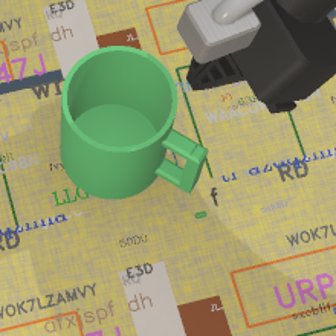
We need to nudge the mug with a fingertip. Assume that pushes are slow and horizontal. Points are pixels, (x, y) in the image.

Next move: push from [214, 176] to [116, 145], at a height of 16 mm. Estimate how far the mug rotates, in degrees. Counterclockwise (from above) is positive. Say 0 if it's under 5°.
0
